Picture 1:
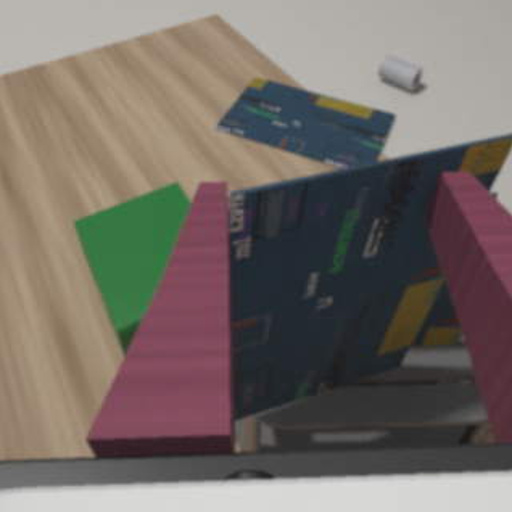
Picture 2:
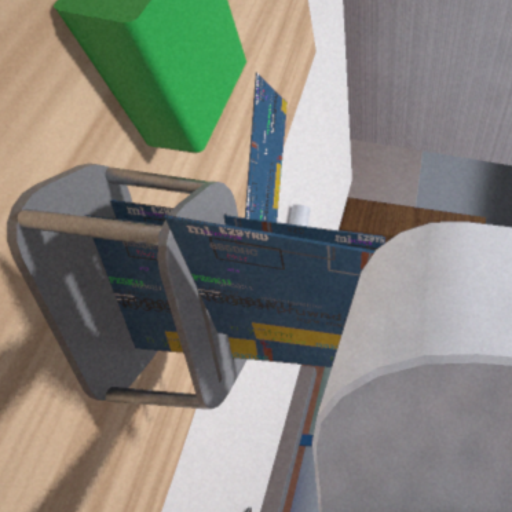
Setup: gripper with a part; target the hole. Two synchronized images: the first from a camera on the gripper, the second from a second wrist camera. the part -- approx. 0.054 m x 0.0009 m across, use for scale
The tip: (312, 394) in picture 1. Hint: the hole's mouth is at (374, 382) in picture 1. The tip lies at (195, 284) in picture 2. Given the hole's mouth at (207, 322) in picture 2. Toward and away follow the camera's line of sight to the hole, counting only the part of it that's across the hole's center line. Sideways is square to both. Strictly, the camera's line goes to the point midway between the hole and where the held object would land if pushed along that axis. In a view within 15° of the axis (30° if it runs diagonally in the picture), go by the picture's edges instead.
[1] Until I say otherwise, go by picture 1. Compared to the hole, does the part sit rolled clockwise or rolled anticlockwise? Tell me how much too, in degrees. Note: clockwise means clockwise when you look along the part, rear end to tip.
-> 17 degrees anticlockwise
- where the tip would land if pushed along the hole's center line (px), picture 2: (190, 283)

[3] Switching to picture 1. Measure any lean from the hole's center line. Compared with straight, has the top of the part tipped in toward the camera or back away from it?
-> It has tipped 2 degrees back away from the camera.

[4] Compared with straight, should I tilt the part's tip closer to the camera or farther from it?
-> Farther from the camera.
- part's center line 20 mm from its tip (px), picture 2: (269, 295)
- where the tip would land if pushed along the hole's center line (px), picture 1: (311, 396)
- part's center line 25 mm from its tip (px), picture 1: (327, 347)
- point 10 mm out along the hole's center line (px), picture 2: (240, 326)
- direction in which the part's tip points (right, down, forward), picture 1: [-0.04, 0.77, 0.63]
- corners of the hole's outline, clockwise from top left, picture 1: (274, 380), (471, 375), (474, 383), (275, 388)
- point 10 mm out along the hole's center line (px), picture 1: (380, 364)

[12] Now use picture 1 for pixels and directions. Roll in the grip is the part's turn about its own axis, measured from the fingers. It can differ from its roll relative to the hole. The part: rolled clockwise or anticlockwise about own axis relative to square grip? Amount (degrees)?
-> 17 degrees anticlockwise

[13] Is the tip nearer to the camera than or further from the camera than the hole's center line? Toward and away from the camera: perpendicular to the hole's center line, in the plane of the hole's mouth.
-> nearer

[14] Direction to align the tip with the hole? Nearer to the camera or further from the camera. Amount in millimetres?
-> 11 mm further

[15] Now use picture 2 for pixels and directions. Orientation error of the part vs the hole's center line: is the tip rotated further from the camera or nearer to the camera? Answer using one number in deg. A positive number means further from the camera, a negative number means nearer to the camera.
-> -2

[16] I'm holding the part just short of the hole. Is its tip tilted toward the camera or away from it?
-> Toward the camera.
